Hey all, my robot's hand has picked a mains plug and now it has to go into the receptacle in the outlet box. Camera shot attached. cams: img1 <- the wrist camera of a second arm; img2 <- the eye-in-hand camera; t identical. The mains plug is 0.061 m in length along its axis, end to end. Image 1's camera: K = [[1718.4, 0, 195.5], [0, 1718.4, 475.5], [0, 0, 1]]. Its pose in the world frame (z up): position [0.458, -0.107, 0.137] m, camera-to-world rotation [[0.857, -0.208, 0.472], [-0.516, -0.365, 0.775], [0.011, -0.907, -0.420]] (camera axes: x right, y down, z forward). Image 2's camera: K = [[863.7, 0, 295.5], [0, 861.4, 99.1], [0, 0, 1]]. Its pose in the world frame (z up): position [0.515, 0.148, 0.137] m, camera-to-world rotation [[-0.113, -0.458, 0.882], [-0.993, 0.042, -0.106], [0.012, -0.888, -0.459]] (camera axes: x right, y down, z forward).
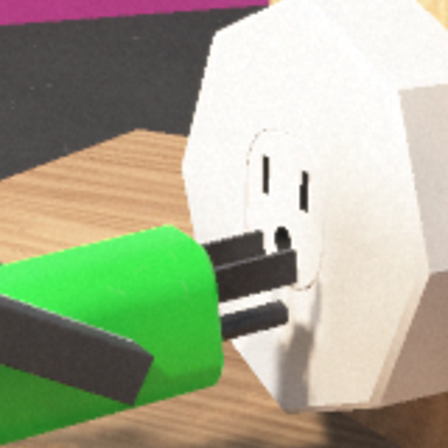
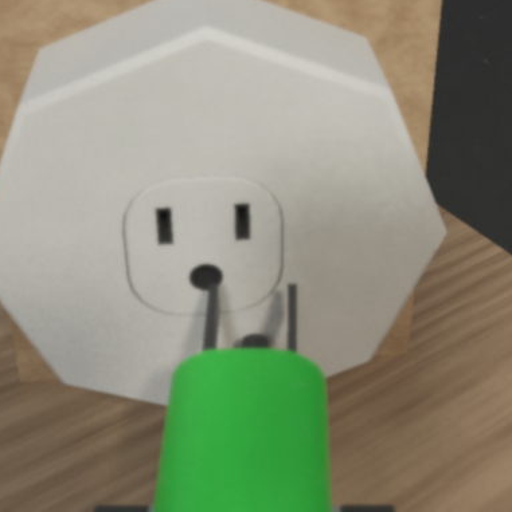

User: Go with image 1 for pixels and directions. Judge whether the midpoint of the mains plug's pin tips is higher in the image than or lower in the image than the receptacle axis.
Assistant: lower
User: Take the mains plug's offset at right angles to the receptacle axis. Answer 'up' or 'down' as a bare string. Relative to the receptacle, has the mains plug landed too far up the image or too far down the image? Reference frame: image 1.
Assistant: down
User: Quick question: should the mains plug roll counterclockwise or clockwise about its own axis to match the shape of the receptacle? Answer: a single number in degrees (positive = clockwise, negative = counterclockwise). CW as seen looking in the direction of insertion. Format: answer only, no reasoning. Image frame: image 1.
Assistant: 1
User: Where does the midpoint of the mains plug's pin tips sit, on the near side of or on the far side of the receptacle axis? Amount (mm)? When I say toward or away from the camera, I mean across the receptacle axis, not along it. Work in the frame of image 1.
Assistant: 3.5 mm to the near side
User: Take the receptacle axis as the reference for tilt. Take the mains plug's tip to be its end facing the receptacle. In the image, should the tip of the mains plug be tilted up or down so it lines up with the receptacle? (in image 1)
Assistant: down
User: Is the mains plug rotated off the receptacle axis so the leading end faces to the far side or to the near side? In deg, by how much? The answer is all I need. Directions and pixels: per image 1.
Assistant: 8 deg to the near side
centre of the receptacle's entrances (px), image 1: (283, 210)
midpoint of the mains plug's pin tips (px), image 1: (282, 281)
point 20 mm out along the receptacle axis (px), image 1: (190, 225)
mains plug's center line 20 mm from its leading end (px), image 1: (182, 307)
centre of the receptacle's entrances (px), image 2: (204, 249)
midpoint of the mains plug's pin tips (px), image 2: (254, 317)
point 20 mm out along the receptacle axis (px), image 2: (207, 332)
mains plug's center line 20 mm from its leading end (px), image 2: (249, 419)
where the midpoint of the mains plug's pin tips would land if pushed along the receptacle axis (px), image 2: (252, 296)
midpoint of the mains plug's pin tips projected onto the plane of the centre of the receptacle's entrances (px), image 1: (305, 277)
